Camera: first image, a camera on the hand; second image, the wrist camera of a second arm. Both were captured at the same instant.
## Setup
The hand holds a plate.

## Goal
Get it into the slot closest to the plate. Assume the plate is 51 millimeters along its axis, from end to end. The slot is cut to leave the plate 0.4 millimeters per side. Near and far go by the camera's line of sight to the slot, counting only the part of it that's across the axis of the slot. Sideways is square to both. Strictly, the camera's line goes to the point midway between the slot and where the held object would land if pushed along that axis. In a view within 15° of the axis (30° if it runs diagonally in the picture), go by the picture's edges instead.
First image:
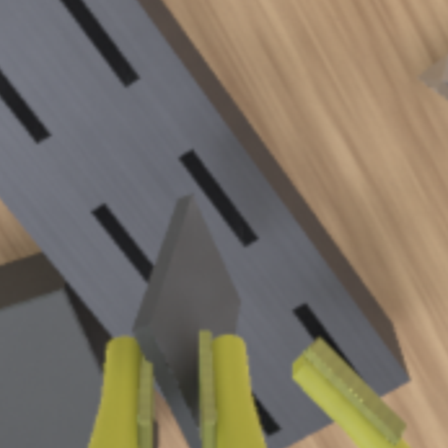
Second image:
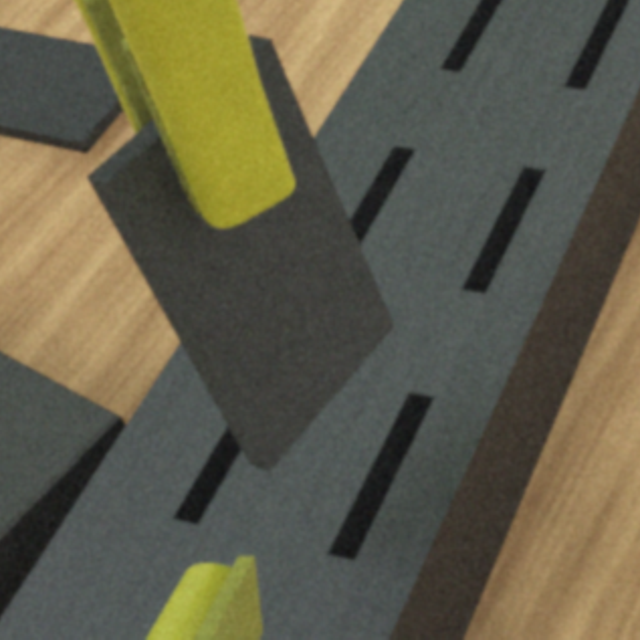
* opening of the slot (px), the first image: [219, 199]
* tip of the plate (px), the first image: [210, 249]
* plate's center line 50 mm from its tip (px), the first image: [173, 392]
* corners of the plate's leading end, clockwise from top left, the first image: [178, 197], [192, 193], [241, 300], [227, 304]
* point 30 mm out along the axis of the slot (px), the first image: [221, 263]
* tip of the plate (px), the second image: [325, 393]
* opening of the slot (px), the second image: [383, 472]
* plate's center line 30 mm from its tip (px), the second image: [247, 235]
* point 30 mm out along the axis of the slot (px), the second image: [329, 348]
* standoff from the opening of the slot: 19.9 mm
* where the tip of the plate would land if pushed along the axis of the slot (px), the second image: [361, 472]
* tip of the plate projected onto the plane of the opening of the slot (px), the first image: [209, 208]

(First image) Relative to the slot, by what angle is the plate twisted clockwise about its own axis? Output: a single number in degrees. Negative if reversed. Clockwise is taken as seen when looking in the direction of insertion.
+11

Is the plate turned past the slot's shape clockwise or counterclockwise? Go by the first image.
clockwise

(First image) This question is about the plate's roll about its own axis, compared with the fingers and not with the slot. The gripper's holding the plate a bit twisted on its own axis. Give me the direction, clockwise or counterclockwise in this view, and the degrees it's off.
Counterclockwise, 23°

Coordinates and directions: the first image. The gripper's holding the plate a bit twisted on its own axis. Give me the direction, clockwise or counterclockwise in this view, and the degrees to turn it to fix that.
Clockwise, 23°

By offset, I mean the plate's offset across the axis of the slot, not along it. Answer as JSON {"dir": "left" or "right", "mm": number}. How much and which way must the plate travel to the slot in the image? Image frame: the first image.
{"dir": "right", "mm": 2.2}

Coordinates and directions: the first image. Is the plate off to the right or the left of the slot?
It's off to the left.

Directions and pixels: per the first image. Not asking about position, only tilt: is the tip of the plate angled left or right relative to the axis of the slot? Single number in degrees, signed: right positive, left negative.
+7

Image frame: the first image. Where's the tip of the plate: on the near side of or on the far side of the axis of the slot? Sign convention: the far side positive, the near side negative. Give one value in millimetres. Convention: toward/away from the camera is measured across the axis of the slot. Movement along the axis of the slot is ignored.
+2.3

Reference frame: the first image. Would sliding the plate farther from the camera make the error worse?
Yes
